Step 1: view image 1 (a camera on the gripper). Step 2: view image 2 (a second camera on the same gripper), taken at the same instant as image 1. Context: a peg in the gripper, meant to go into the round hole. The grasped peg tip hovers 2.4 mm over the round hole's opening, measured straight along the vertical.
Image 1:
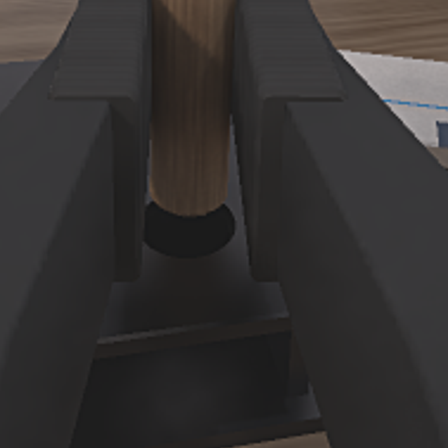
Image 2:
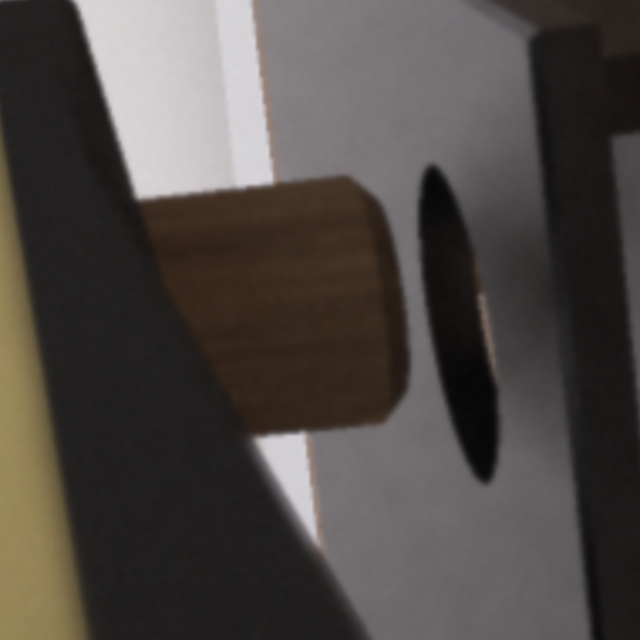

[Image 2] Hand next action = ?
Shift the peg 1.5 mm toward the bottom of the picture and 2.3 mm to the near side. Then push it straight in.
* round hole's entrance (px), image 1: (186, 223)
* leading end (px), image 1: (188, 196)
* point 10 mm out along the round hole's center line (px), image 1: (186, 162)
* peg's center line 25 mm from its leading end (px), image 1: (192, 37)
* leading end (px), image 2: (388, 295)
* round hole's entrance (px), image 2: (456, 322)
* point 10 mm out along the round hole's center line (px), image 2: (229, 351)
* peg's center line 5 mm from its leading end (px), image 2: (277, 307)
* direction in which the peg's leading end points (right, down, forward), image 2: [0.99, -0.12, -0.05]
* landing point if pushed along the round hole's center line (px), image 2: (441, 288)
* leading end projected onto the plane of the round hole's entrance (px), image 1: (188, 210)
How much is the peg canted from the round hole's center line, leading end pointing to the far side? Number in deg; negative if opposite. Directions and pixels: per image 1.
-1
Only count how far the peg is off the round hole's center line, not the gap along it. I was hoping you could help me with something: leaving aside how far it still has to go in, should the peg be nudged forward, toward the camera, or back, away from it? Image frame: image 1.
forward
